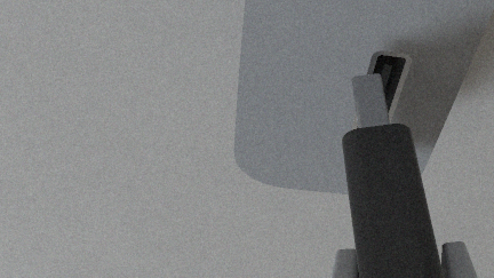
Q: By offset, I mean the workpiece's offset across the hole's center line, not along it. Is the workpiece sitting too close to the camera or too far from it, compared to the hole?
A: Too close
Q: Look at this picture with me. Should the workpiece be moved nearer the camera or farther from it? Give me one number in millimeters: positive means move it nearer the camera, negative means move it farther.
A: -3 mm
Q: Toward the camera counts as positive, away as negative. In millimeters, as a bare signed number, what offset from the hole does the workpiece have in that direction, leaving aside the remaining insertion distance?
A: 3
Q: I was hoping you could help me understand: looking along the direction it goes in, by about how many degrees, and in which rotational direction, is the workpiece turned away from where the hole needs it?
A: 15° counterclockwise
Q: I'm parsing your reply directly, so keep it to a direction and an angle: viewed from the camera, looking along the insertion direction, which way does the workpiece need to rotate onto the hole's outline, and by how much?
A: clockwise 15°
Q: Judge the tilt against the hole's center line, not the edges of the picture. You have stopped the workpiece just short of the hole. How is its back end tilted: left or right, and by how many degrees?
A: Right, 5°
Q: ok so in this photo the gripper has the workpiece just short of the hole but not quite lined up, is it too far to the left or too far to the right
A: too far to the left
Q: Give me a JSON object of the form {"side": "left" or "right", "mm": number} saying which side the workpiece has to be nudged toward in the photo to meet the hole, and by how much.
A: {"side": "right", "mm": 1}
